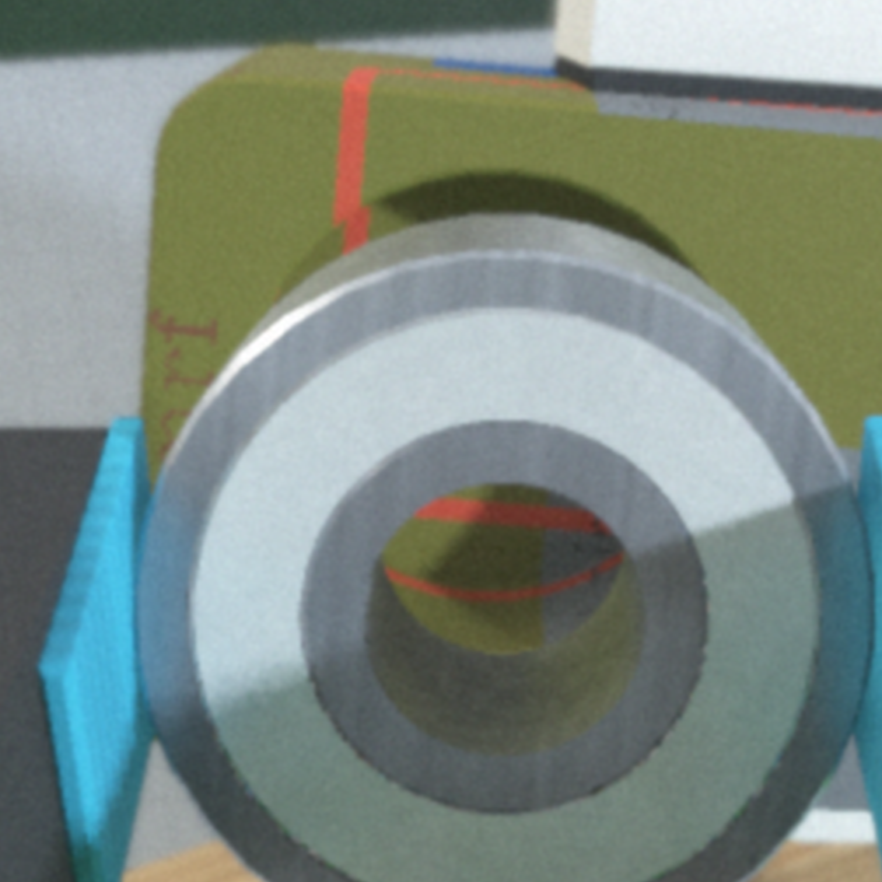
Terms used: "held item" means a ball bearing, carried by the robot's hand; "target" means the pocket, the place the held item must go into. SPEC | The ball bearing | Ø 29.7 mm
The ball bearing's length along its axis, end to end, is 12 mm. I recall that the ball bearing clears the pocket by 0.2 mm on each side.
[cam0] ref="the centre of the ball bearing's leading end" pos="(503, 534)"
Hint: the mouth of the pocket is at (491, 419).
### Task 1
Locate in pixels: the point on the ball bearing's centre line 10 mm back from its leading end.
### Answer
(504, 605)

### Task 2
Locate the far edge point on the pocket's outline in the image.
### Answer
(493, 654)

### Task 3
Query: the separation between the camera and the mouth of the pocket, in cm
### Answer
11.5 cm

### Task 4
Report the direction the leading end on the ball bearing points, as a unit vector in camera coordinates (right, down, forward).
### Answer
[-0.01, -0.12, 0.99]

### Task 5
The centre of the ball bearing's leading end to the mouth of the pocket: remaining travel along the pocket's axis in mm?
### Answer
27.9 mm

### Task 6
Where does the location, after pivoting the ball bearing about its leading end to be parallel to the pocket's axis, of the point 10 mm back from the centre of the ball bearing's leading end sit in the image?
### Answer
(504, 616)

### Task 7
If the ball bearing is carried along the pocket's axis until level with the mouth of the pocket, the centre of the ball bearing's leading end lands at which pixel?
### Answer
(499, 381)

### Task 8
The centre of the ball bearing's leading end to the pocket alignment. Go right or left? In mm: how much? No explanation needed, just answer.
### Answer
left, 0.6 mm

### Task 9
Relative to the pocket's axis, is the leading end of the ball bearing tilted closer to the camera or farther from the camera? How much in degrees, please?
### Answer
farther, 3 deg

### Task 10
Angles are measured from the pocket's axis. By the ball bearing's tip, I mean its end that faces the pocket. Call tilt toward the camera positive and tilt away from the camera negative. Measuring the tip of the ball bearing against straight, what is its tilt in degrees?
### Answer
-3°

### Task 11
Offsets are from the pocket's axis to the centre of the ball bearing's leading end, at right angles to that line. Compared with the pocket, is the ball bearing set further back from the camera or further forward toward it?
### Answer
Further forward

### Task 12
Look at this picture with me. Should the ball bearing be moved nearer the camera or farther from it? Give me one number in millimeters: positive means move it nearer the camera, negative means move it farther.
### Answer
-2.3 mm
